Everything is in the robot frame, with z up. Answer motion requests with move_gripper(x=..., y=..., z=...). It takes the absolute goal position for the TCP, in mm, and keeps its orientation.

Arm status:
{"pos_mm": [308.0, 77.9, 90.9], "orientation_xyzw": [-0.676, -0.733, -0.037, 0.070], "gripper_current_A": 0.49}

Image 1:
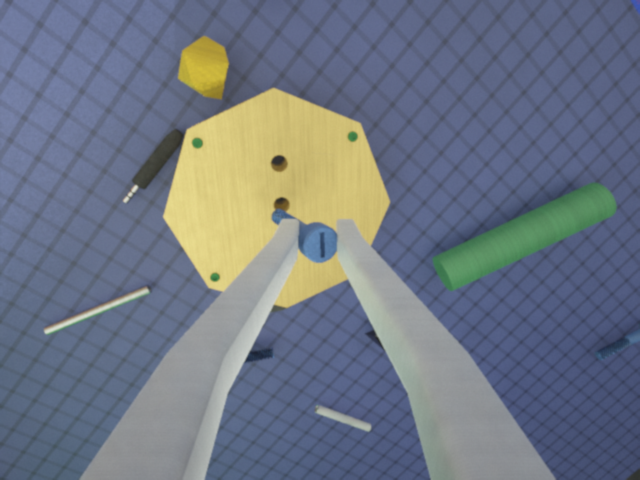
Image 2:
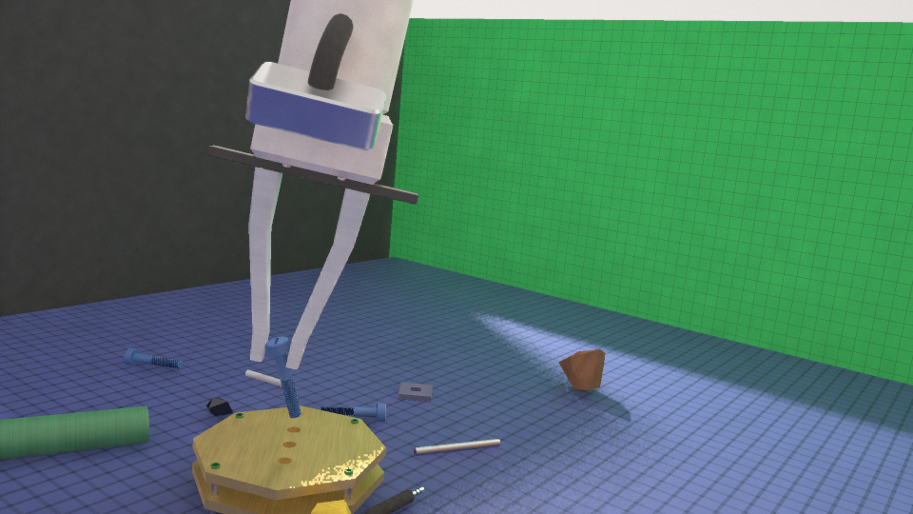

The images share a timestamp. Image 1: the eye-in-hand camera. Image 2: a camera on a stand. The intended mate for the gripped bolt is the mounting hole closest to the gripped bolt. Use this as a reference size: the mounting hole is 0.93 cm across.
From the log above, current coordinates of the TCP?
[308.0, 77.9, 90.9]
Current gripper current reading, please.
0.49 A
